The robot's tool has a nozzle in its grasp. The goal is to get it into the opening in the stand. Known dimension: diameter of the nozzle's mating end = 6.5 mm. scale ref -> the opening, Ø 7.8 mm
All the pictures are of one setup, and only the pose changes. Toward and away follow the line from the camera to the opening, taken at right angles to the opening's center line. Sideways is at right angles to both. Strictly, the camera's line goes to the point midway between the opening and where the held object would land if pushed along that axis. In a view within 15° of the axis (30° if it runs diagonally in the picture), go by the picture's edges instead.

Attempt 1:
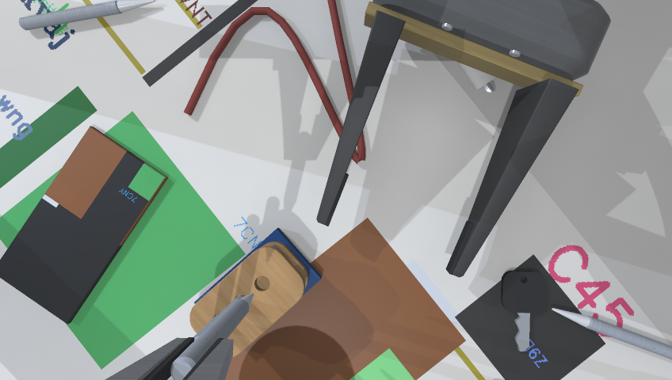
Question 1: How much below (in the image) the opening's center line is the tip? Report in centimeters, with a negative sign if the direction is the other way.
0.00
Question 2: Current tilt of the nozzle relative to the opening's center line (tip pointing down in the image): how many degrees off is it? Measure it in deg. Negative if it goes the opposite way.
0
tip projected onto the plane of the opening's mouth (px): (262, 283)

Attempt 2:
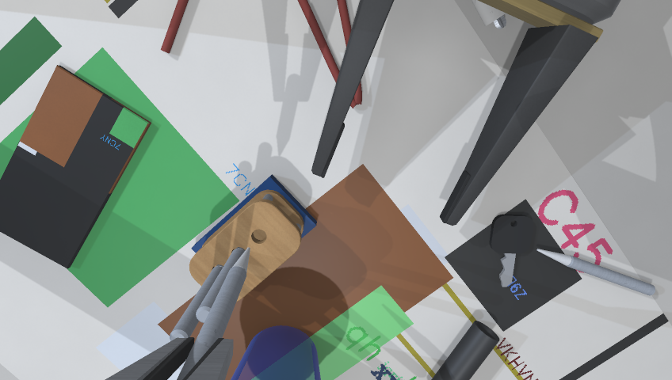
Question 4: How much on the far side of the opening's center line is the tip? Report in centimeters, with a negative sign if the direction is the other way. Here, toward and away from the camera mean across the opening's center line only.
-0.39
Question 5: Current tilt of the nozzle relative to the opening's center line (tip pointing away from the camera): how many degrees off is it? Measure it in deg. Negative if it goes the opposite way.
-6
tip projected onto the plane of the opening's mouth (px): (259, 228)

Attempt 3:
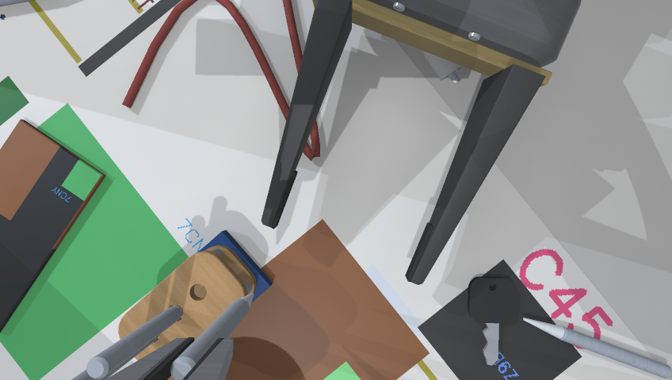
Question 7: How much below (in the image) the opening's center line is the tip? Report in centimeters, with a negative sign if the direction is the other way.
+0.03
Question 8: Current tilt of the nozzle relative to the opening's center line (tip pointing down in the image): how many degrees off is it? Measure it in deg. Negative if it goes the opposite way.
0
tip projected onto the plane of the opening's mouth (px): (253, 293)

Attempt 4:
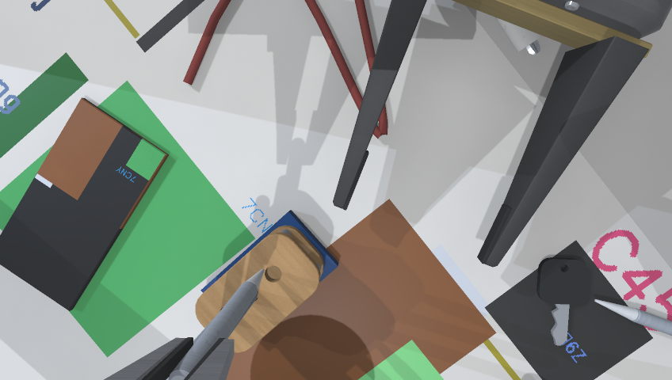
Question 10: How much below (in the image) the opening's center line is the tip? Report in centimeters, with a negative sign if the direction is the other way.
-0.28
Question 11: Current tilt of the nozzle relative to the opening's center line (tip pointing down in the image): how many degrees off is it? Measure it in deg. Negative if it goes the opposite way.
-6
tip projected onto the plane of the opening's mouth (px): (264, 267)

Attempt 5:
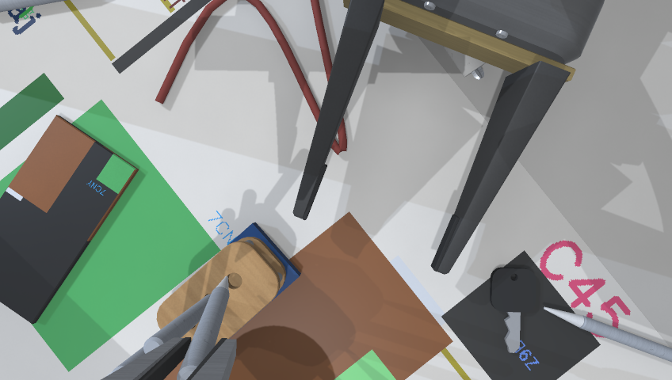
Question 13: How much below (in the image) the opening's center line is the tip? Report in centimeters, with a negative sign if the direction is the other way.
-0.39
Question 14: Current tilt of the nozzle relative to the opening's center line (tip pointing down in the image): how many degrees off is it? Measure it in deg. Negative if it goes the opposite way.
-7
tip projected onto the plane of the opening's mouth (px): (233, 272)

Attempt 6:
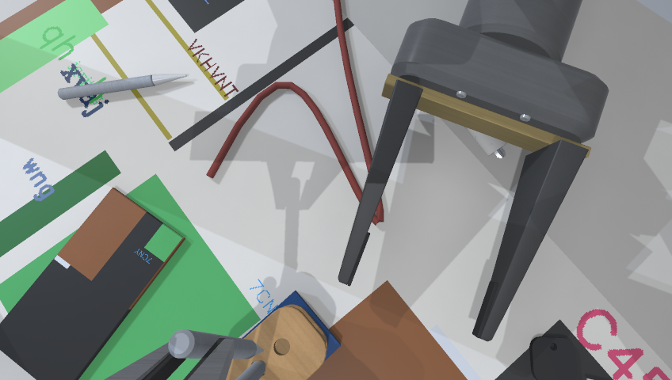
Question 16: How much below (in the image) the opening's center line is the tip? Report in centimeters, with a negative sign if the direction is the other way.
-0.08
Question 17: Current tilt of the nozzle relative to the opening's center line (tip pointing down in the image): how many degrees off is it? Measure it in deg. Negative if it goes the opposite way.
+10
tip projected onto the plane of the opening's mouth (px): (268, 345)

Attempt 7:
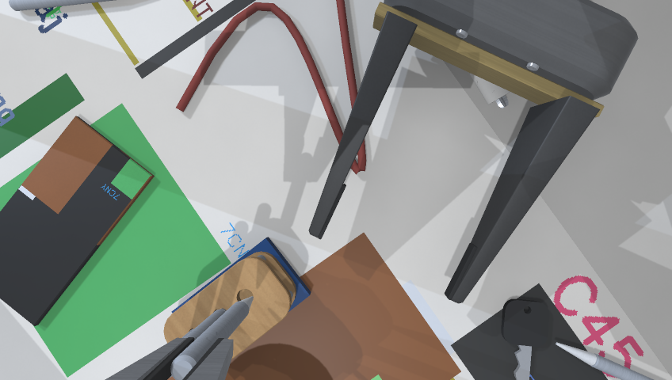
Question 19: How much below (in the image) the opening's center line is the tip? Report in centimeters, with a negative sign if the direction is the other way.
-0.13
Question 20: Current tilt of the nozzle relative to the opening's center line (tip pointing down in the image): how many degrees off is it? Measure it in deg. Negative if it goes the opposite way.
0
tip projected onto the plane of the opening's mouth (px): (255, 294)

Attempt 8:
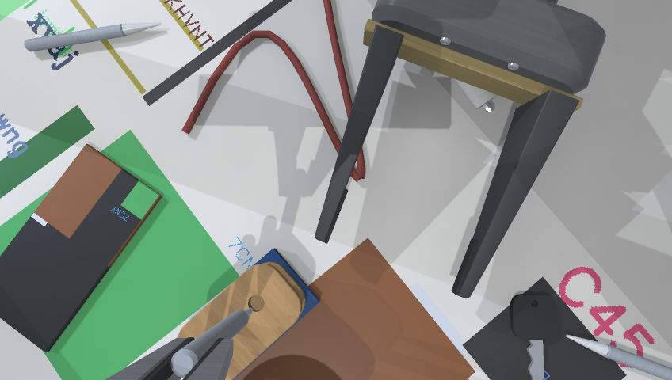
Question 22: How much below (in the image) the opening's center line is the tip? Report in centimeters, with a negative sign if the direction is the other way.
+0.13
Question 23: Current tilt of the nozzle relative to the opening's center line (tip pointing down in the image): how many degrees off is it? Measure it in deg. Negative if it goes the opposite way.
-1
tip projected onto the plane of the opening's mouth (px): (256, 306)
